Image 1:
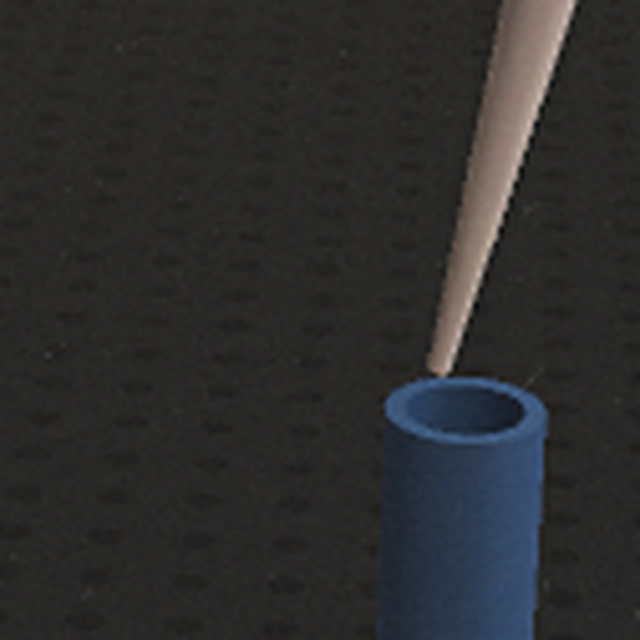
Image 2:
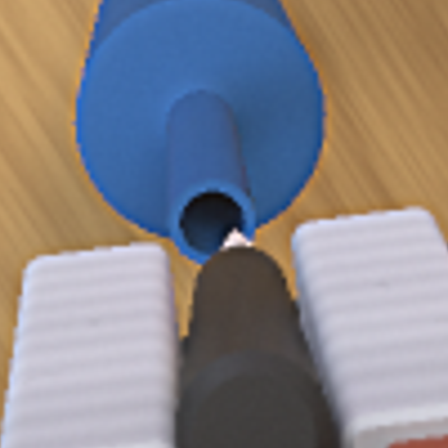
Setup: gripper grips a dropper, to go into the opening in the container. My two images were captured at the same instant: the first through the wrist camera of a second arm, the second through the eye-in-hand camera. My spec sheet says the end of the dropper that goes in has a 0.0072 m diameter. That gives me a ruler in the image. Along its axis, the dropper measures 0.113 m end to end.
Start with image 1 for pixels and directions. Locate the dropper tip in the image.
(438, 369)
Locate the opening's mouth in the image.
(465, 409)
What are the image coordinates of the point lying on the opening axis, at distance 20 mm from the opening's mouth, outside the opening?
(478, 130)
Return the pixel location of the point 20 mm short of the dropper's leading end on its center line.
(511, 101)
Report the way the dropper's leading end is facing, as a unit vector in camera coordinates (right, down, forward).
[-0.29, 0.82, 0.50]
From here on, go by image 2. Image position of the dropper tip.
(235, 237)
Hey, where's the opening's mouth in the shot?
(212, 223)
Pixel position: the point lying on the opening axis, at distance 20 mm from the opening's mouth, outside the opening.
(218, 274)
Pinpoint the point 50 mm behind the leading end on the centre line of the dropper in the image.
(240, 287)
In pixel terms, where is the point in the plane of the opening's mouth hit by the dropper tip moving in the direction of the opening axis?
(234, 228)
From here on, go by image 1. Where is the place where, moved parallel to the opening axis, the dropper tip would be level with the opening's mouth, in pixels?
(436, 420)
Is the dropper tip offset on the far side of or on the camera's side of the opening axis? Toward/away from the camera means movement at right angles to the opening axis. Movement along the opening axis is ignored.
camera's side
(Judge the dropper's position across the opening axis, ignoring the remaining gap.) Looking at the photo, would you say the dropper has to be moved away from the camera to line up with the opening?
Yes
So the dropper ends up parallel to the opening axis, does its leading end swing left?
no
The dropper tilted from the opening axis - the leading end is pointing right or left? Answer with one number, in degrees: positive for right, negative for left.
-11
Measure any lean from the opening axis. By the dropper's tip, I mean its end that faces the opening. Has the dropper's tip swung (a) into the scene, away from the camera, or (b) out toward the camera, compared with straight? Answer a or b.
a
